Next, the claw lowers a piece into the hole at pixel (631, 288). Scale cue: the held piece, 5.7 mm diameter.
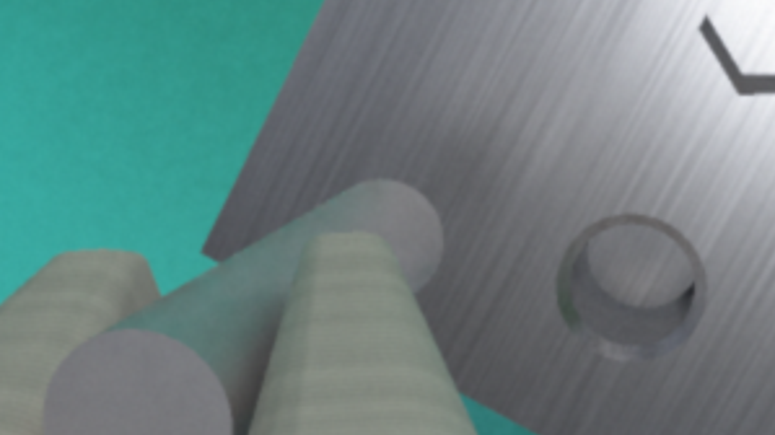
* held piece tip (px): (383, 239)
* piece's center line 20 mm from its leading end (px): (269, 324)
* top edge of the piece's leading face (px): (381, 179)
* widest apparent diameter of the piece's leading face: 122 px
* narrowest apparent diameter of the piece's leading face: 117 px
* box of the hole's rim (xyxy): [569, 227, 693, 348]
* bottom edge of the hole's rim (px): (631, 349)
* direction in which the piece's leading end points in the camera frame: [0.08, -0.18, 0.98]
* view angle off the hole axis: 13 degrees
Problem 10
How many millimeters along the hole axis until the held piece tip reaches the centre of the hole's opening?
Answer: Can't tell exactly from nearly end-on: probably 9 to 20 mm. A look from the side would help.
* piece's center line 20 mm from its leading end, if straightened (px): (273, 345)
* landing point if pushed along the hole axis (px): (426, 198)
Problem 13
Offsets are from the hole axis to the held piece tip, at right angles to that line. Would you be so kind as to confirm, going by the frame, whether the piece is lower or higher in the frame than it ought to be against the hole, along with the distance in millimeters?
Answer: Higher, 4.6 mm
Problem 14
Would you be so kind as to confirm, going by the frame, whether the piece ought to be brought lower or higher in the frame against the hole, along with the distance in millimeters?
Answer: Lower, 4.6 mm
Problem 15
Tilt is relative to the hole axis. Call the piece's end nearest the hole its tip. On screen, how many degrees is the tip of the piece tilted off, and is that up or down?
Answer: 2°, down
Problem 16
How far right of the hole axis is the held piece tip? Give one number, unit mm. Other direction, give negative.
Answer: -10.7
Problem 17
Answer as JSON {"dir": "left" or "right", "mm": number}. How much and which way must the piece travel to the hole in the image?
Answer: {"dir": "right", "mm": 10.7}
